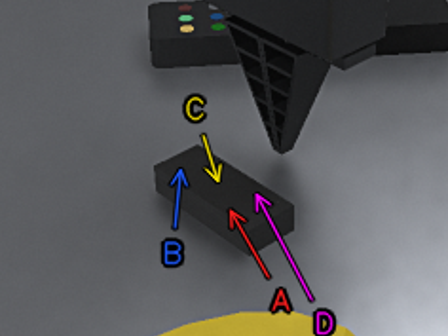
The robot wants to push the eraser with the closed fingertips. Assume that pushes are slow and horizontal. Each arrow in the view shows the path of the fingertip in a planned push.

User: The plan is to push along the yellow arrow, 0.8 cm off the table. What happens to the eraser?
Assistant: It slides, and turns counterclockwise by about 15° (seen from above).
